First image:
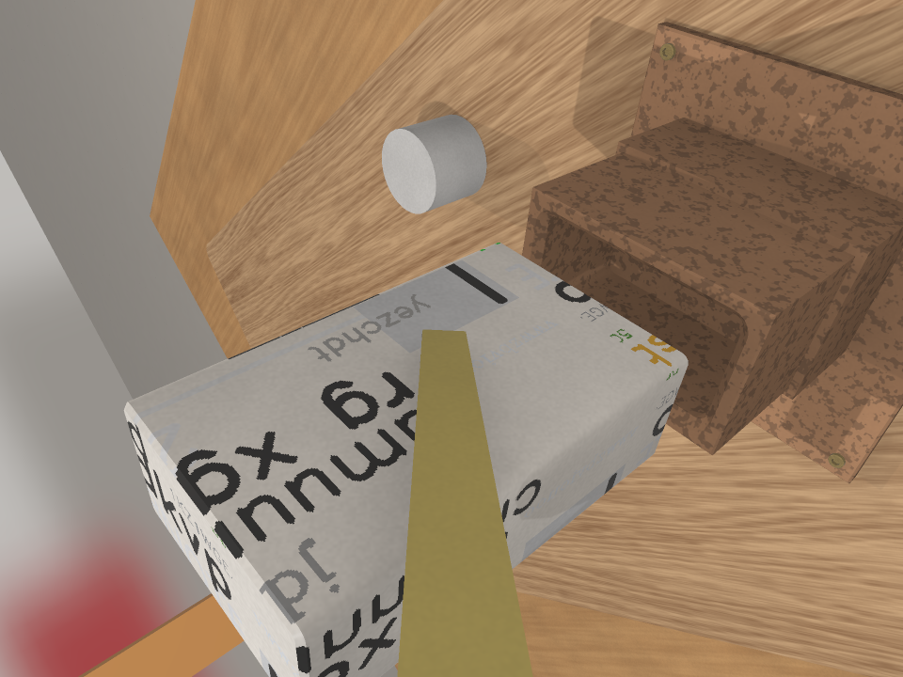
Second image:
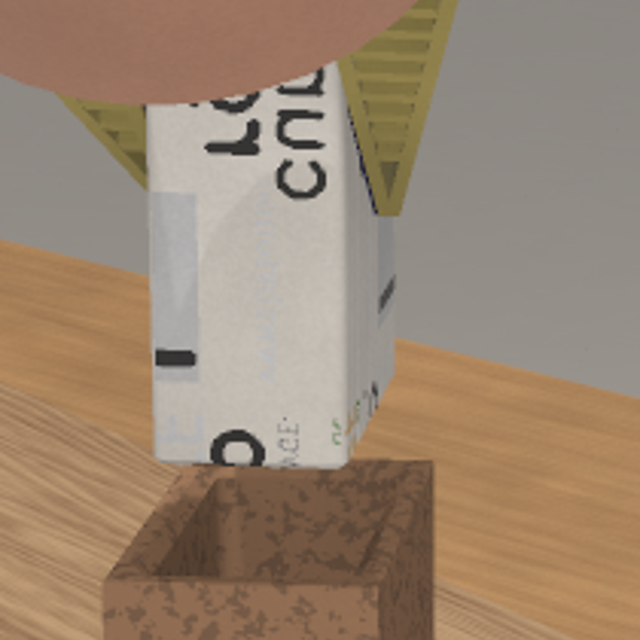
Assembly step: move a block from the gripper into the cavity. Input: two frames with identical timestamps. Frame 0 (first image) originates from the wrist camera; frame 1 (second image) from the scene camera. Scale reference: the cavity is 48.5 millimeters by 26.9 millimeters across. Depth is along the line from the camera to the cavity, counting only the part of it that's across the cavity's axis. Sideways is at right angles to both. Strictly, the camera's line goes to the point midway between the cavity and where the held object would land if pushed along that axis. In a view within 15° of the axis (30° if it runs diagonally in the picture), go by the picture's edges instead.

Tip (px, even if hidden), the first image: [573, 343]
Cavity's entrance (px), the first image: [618, 318]
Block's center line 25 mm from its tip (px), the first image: [485, 396]
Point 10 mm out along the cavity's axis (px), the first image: [589, 335]
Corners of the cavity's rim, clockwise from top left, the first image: [544, 215], [741, 324], [698, 427], [527, 313]
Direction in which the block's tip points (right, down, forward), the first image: [0.74, -0.38, 0.56]
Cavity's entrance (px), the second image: [279, 516]
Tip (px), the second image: [280, 418]
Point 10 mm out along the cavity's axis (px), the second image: [278, 451]
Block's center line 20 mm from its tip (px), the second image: [279, 284]
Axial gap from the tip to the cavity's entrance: 15.0 mm
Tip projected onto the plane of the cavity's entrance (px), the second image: [282, 516]
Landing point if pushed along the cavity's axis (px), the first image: [619, 316]
